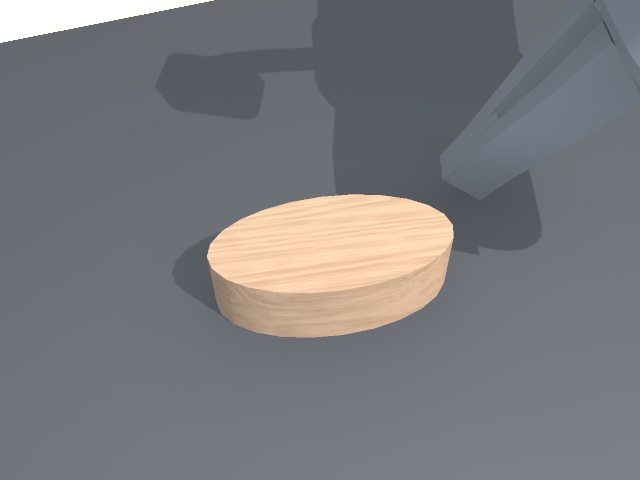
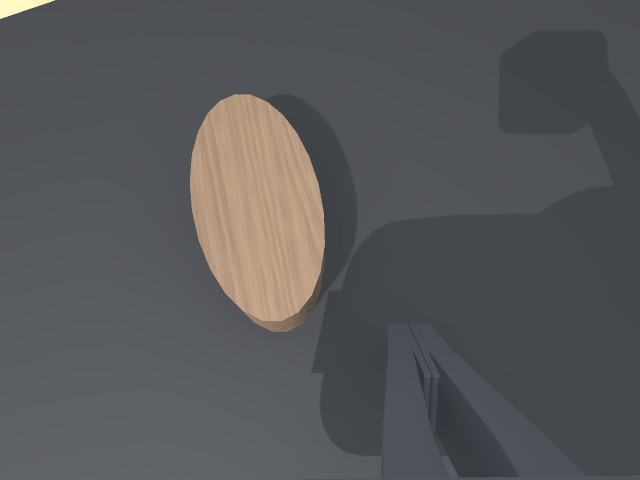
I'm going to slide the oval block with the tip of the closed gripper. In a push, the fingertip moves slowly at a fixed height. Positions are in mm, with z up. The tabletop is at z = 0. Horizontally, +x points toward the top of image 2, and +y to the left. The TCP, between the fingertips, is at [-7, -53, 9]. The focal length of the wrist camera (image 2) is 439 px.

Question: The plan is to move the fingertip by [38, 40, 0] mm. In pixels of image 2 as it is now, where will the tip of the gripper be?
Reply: [278, 231]

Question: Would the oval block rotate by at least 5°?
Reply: Yes
